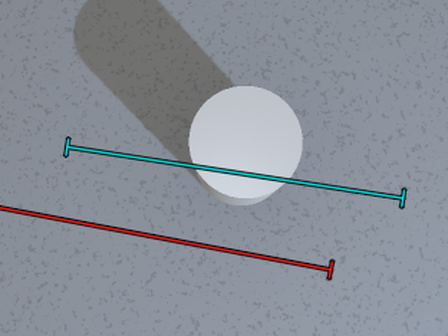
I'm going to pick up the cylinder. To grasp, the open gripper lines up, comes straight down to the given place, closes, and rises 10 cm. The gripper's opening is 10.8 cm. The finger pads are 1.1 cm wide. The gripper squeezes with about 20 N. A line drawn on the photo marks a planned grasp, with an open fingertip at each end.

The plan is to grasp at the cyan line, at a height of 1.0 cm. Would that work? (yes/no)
yes
